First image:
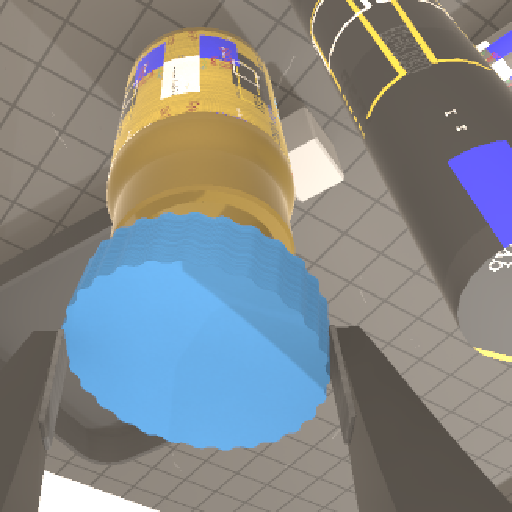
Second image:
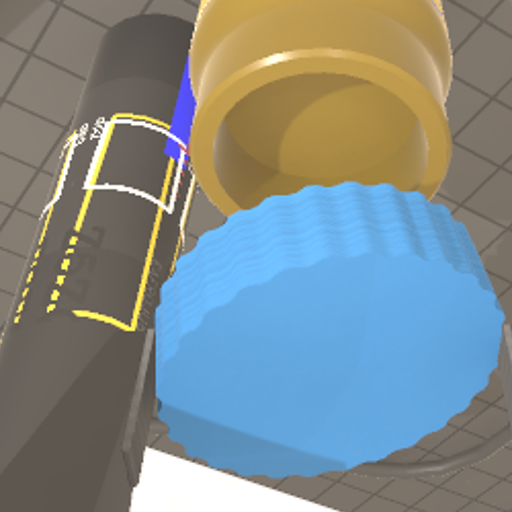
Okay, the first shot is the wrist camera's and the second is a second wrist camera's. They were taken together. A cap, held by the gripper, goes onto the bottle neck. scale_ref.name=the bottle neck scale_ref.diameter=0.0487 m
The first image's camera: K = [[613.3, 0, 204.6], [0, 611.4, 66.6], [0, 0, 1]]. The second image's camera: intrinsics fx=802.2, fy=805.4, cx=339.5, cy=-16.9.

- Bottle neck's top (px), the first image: (202, 262)
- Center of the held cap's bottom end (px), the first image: (202, 310)
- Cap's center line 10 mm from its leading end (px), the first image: (194, 349)
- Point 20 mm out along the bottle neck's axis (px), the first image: (203, 326)
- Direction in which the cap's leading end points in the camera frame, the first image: [0.17, -0.44, 0.88]
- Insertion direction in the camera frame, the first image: [-0.02, -0.45, 0.89]
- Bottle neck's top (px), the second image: (320, 158)
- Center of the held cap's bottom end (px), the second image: (321, 302)
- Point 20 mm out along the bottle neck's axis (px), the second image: (320, 245)
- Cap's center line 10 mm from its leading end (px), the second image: (333, 356)
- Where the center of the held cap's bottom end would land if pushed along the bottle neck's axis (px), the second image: (321, 195)
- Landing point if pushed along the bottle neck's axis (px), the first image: (201, 234)
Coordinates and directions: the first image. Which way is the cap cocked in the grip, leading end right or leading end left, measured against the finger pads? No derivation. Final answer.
Right
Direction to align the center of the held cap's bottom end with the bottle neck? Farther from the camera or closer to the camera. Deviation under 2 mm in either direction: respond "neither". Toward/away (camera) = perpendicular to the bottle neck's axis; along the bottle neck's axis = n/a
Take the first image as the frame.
Farther
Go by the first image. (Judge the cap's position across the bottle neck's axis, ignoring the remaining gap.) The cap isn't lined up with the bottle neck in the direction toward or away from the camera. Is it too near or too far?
Too near
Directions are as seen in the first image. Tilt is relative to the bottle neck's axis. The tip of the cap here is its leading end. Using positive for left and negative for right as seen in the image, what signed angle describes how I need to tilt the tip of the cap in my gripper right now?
11°
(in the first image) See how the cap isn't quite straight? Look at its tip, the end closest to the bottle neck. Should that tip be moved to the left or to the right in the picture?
Left
